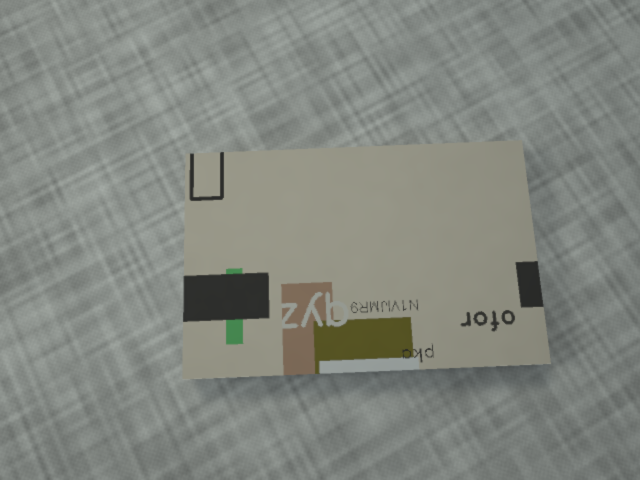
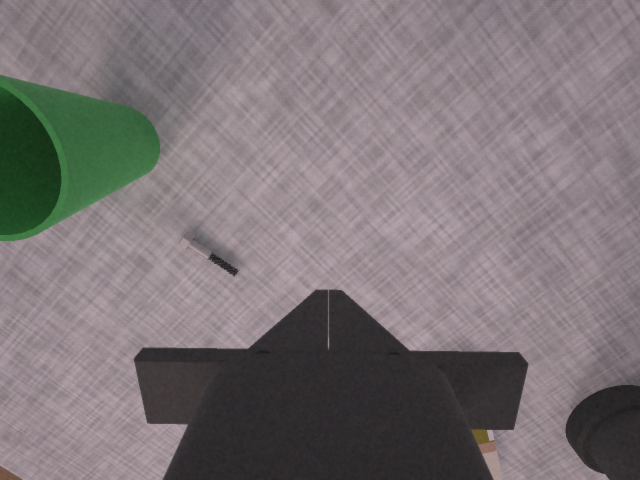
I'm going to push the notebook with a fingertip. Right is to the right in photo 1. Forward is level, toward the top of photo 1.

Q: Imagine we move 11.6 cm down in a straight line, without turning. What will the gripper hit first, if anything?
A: Nothing
